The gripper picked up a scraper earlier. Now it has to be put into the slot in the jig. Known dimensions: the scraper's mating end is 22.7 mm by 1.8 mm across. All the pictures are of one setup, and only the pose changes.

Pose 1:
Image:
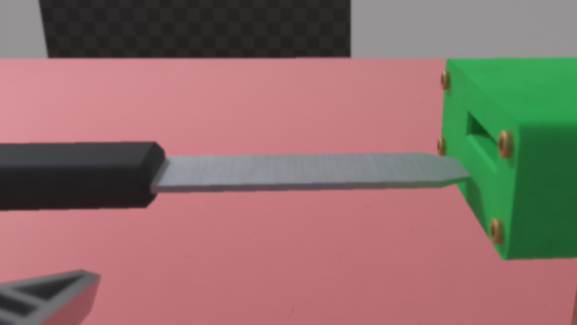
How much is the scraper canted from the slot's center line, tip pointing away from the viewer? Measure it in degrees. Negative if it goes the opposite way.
+0.4
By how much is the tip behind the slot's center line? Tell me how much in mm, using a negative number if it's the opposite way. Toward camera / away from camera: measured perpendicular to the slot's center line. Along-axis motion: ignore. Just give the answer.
+9.1
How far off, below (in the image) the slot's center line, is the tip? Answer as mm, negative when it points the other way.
+6.7
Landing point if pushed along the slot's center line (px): (471, 168)
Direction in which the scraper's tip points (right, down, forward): [1.00, -0.02, 0.07]

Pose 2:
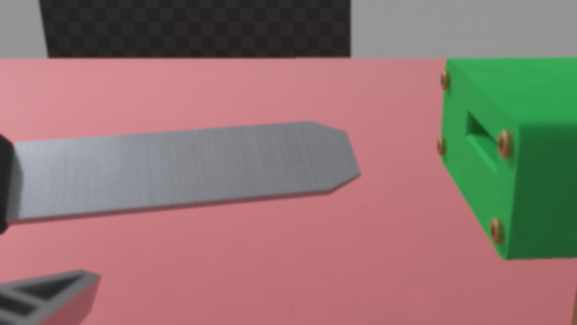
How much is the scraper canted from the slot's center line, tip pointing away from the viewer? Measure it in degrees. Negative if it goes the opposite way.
+9.3
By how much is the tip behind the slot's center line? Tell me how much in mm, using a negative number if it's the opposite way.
+0.9
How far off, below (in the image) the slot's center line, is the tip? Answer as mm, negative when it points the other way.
+2.5
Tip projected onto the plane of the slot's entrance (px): (479, 150)
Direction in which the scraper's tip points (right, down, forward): [0.97, -0.10, 0.22]

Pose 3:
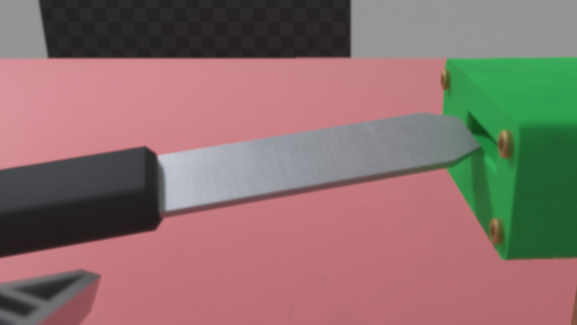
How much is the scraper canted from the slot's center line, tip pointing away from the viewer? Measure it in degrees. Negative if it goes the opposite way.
+5.3
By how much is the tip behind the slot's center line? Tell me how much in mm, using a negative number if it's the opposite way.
+5.6
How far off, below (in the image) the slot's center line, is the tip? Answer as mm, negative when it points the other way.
-1.7
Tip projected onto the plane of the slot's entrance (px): (474, 132)
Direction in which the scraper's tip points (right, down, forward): [0.97, -0.18, 0.14]

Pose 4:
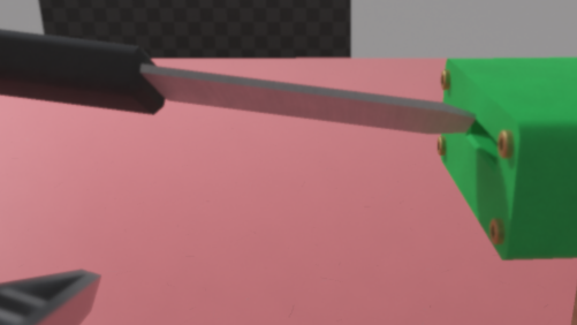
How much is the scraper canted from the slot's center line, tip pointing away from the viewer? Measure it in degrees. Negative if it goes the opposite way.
-6.0
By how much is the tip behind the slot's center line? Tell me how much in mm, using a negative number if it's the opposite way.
-1.0
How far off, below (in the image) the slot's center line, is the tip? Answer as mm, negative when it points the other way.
-3.7
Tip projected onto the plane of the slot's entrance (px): (482, 123)
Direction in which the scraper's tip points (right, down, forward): [0.99, 0.13, -0.02]

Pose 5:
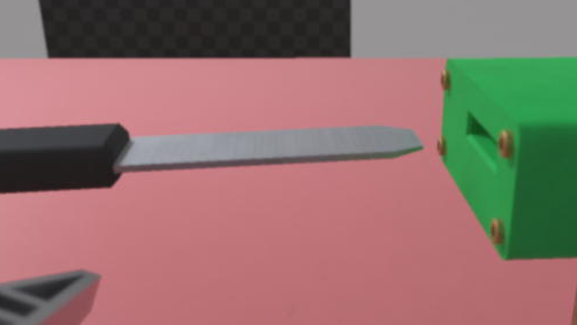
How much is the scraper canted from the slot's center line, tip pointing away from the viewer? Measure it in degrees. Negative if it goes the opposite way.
+0.9
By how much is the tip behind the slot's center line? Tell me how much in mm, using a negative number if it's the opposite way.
+16.4
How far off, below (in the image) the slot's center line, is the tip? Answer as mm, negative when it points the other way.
-0.5
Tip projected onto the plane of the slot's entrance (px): (463, 138)
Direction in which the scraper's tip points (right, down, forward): [1.00, -0.06, 0.07]

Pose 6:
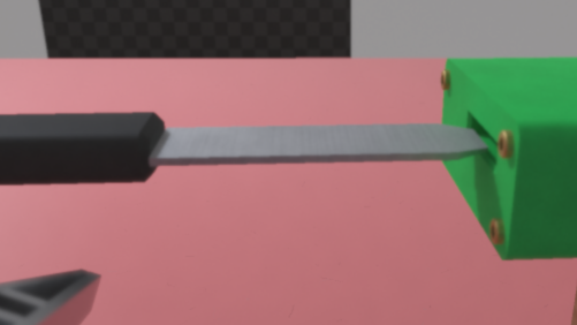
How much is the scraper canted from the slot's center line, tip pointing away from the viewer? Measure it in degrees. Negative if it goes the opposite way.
0.0
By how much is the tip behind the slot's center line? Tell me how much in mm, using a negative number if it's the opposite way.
0.0
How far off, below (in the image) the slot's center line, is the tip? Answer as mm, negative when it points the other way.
0.0
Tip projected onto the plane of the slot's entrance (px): (480, 139)
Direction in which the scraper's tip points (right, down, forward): [1.00, -0.02, 0.06]

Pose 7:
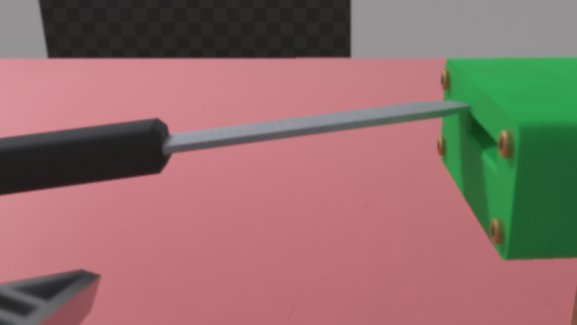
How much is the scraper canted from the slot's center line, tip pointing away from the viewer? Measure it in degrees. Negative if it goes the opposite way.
+4.6
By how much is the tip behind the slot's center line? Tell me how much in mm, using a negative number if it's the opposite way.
+16.0
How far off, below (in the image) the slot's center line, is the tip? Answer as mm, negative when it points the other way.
-8.4
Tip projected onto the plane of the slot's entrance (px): (464, 104)
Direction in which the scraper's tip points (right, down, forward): [0.98, -0.15, 0.13]

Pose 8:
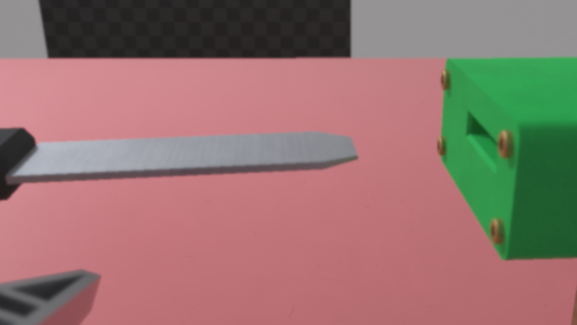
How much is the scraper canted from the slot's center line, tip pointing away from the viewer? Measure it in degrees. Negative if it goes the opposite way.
+1.4
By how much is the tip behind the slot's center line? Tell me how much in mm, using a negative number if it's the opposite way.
+0.4
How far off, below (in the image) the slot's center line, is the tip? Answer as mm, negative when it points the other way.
+1.2
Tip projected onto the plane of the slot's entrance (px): (480, 145)
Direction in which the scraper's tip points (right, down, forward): [1.00, -0.05, 0.08]
